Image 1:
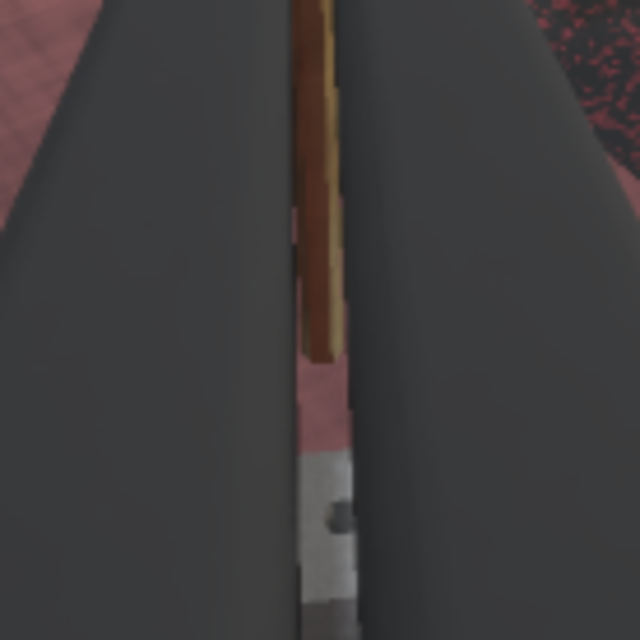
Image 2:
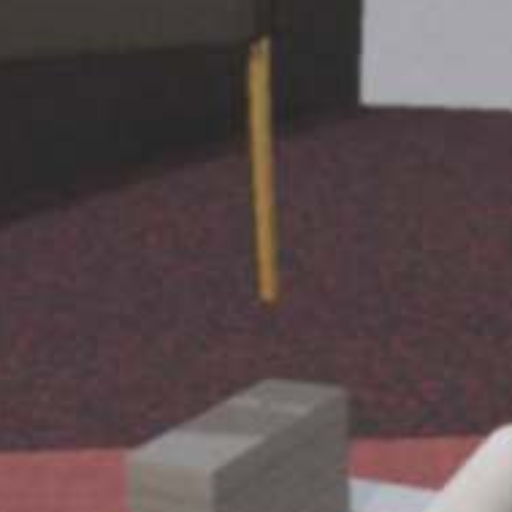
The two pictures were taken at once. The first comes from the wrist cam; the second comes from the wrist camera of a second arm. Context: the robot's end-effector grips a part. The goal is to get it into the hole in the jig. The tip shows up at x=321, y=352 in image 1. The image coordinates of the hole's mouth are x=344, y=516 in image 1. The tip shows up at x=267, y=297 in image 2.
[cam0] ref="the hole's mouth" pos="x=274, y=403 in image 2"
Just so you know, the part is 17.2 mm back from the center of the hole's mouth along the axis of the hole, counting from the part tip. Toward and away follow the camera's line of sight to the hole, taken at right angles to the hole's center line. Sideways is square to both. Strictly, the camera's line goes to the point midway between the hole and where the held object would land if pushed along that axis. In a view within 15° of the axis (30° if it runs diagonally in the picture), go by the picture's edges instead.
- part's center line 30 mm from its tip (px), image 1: x=312, y=33
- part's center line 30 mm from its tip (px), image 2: x=257, y=106
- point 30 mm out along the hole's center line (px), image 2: x=269, y=216
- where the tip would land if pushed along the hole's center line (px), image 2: x=271, y=403
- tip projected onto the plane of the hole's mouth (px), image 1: x=344, y=521
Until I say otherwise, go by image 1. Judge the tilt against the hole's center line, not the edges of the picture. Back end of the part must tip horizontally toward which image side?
Left
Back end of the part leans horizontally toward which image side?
Right
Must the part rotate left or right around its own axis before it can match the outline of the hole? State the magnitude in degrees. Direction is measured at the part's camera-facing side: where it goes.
Hard to tell from this view: somewhere between 12° left and 21° right. A closer look or another angle would help.
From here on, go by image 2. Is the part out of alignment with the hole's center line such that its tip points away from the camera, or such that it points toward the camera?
away
